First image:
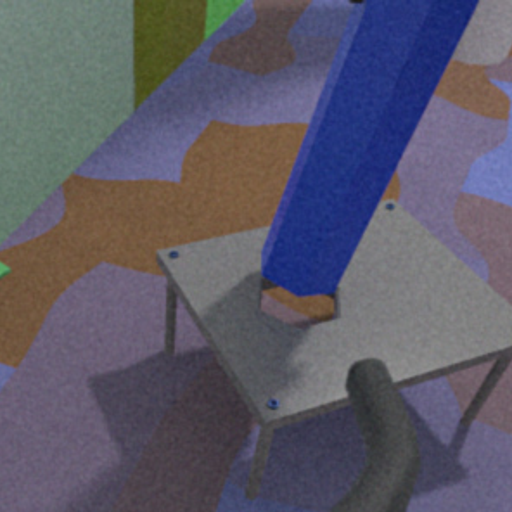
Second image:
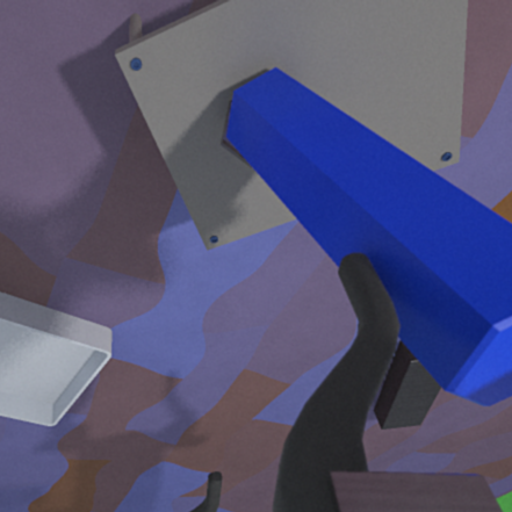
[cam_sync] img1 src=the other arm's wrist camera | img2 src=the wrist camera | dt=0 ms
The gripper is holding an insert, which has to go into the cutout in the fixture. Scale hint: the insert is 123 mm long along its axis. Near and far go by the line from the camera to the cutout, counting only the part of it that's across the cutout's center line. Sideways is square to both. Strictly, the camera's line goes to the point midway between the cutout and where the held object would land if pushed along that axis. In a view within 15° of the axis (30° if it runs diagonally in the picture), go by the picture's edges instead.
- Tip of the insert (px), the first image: (296, 273)
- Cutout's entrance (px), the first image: (299, 298)
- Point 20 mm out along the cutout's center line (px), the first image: (310, 255)
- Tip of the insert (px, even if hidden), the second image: (264, 114)
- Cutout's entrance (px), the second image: (262, 127)
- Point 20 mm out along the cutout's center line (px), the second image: (273, 152)
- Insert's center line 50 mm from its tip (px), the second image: (331, 173)
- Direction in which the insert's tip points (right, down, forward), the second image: [-0.26, -0.63, 0.73]
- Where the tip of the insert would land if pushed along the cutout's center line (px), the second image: (261, 108)
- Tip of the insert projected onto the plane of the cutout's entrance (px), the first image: (293, 284)
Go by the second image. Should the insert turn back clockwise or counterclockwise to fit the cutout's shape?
clockwise
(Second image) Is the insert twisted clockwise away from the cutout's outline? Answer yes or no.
No
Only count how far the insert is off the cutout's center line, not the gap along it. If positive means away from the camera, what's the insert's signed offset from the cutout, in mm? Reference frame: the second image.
-7.4 mm
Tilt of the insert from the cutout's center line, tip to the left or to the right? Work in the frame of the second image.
Left
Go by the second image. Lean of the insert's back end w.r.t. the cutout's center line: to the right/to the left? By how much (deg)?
Right, 11 degrees
